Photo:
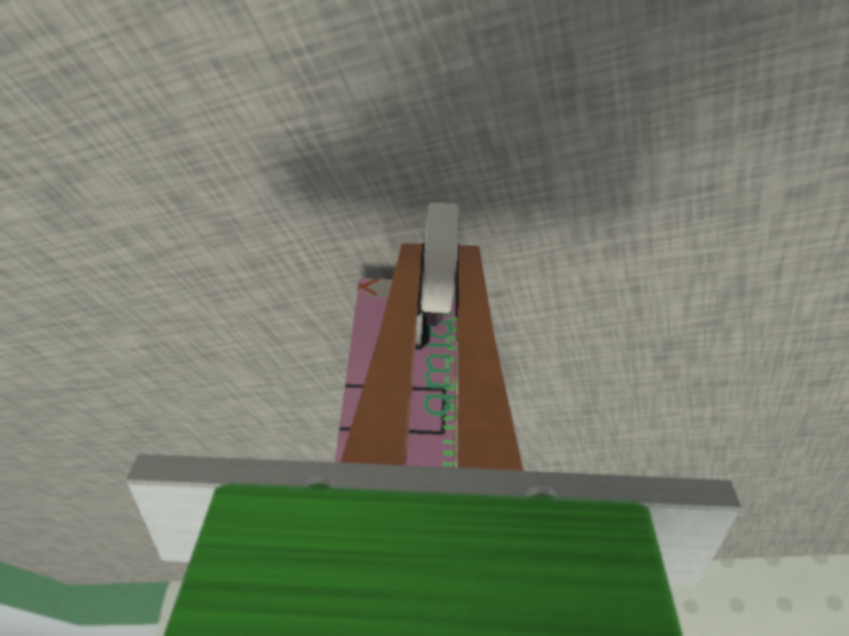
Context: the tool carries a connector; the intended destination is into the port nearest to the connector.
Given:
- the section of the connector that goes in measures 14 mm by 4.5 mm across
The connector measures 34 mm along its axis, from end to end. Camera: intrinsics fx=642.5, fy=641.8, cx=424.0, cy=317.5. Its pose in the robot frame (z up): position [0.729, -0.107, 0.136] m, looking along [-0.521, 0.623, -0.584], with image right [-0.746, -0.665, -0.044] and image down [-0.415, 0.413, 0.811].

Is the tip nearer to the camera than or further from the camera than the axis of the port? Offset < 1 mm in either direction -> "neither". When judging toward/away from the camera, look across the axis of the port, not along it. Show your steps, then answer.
Tip at (435, 307), port at (418, 326)
Gap along the axis ≈ 6.7 mm
Pushed straight in, it lands at (434, 320)
Its miss has a component of 6.5 px further from the camera
Scale that way ≈ 2.7 px/mm
Offset = 6.5 / 2.7 = 2.4 mm
So: Further
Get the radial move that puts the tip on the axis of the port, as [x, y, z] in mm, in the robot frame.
[3.5, 3.1, 2.6]
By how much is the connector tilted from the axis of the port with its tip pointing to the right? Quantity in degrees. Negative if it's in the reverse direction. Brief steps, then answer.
Tip at (435, 307)
30 mm back along its center line: (441, 237)
If it were straight, that would be at (437, 237)
The difference has a component of 3.9 px to the right
At about 3.9 px/mm, that's 3.9 / 3.9 = 1.0 mm
Its rear end leans asin(1.0 / 30) = 2° that way, so its tip points to the left
So: -2
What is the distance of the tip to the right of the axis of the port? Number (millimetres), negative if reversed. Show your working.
Tip at (435, 307), port at (418, 326)
Gap along the axis ≈ 6.7 mm
Pushed straight in, it lands at (434, 320)
Its miss has a component of 15.9 px to the right
Scale that way ≈ 3.31 px/mm
Offset = 15.9 / 3.31 = 4.8 mm
So: +4.8
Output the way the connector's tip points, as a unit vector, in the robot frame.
[-0.64, 0.77, 0.00]
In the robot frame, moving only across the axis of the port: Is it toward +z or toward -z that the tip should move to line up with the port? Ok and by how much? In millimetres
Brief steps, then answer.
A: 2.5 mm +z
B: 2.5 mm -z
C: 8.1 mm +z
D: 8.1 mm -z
Move to the right ≈ -4.8 mm, along [-0.75, -0.66, -0.03]
Move further from the camera ≈ -2.4 mm, along [0.02, 0.02, -1.00]
z: -4.8 × -0.03 + -2.4 × -1.0 = 2.5 mm
So: A
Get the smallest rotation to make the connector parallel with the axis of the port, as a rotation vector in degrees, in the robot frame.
[0, 0, 2]
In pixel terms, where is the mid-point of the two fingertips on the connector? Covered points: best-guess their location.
(440, 250)
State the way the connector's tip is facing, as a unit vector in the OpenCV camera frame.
[-0.04, 0.58, 0.81]
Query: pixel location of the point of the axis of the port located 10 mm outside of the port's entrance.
(418, 307)
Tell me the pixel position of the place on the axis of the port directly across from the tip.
(418, 313)
